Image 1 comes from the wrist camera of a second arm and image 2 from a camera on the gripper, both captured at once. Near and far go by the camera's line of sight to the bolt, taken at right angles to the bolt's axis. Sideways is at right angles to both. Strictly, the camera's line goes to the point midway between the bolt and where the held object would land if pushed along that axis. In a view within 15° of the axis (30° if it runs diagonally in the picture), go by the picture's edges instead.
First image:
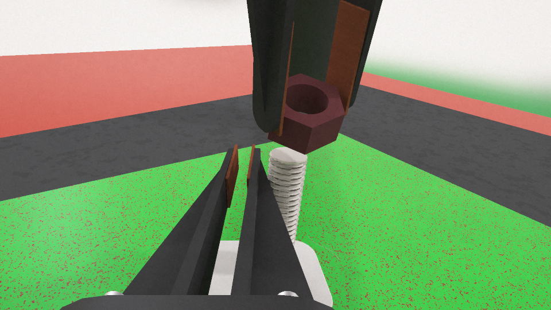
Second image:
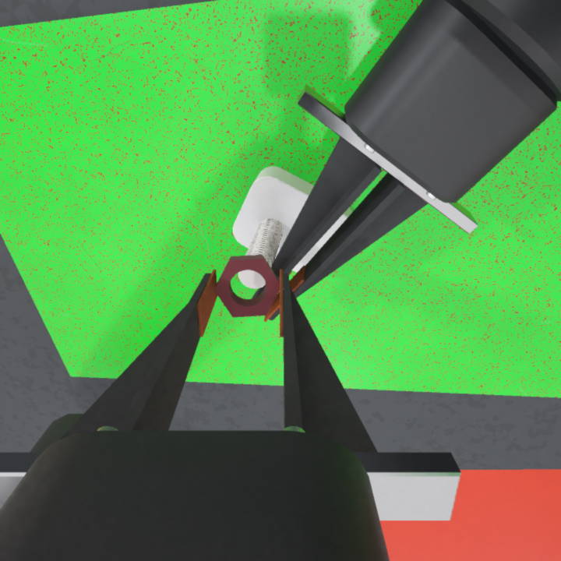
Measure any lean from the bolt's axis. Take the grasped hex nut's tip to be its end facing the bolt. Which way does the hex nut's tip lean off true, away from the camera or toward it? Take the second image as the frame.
Away
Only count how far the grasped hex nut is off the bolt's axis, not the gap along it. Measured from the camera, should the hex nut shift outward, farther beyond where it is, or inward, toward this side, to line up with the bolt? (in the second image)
Outward
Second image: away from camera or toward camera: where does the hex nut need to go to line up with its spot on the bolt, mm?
away from camera, 5 mm
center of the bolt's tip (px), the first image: (288, 154)
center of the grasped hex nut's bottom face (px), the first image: (299, 126)
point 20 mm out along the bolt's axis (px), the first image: (294, 107)
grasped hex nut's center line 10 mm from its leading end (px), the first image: (304, 106)
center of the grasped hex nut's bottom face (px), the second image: (248, 282)
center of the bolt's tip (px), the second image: (252, 276)
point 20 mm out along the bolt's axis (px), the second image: (244, 298)
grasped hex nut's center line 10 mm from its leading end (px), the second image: (248, 286)
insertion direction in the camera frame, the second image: [0.14, -0.52, 0.84]
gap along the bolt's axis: 14 mm
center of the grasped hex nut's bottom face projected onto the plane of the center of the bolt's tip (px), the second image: (254, 267)
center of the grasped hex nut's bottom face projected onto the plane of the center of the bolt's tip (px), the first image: (295, 159)
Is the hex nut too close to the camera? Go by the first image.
Yes.
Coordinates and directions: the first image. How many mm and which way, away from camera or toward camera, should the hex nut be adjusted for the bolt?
4 mm away from the camera.
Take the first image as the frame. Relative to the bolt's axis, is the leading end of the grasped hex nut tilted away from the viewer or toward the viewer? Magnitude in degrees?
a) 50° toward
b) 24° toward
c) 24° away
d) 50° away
c
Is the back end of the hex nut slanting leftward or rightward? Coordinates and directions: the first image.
It slants rightward.
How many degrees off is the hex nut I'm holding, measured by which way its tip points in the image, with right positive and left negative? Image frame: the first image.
-4°
